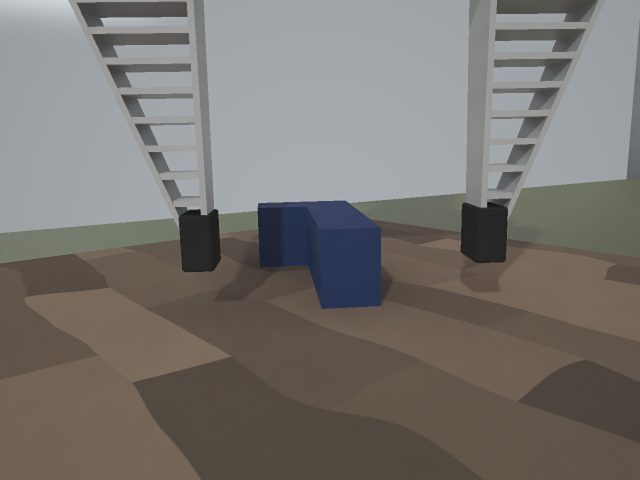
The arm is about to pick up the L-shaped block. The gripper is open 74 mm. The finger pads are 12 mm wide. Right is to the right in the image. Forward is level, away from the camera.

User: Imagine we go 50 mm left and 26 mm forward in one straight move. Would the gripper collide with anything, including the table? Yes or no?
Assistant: Yes
